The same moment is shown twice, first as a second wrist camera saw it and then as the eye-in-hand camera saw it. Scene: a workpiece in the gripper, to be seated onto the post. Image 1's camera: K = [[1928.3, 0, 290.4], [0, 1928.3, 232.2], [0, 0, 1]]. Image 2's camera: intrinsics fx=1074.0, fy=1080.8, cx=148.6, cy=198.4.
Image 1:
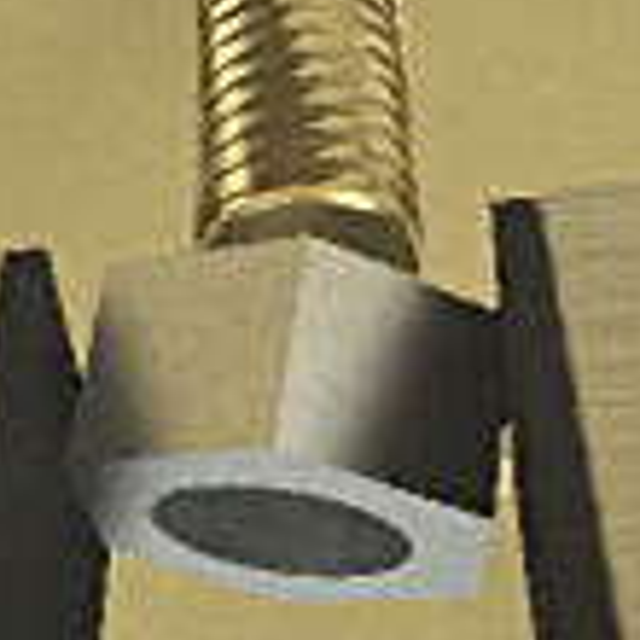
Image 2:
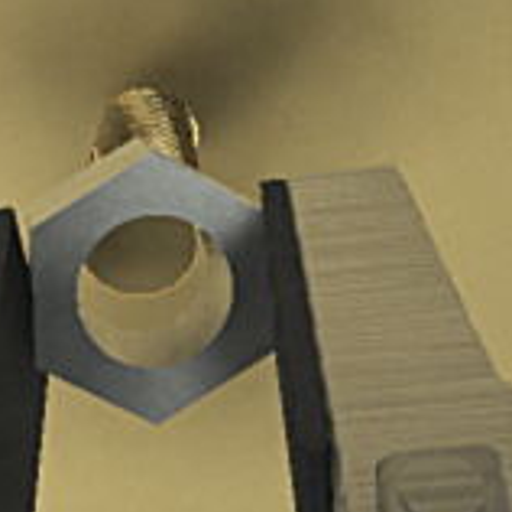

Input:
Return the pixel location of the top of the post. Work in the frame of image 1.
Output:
(311, 272)
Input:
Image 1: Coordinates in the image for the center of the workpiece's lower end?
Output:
(311, 336)
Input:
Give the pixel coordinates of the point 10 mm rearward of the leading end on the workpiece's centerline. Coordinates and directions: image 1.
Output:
(280, 529)
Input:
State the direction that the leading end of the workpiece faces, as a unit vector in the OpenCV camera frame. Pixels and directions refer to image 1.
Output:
[0.15, -0.88, 0.45]
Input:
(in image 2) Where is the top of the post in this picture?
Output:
(137, 242)
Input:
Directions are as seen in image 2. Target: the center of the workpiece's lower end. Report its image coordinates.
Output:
(137, 262)
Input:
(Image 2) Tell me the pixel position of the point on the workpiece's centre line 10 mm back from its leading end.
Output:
(155, 291)
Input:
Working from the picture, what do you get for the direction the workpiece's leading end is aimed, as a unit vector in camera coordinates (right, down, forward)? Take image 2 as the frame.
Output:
[-0.15, -0.17, 0.97]
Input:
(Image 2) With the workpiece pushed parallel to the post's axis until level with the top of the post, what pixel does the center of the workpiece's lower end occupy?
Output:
(139, 242)
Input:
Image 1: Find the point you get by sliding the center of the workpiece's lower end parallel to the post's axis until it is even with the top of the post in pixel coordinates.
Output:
(308, 272)
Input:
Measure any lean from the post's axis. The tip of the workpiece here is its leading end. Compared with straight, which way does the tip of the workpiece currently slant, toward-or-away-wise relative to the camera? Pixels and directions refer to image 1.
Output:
Toward the camera
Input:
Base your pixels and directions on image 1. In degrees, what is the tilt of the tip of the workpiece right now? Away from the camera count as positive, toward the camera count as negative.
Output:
-13°
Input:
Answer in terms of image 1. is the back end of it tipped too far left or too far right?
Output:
left
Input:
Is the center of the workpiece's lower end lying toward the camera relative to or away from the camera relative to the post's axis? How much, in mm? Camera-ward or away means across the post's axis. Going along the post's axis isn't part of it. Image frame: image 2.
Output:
0.0 mm
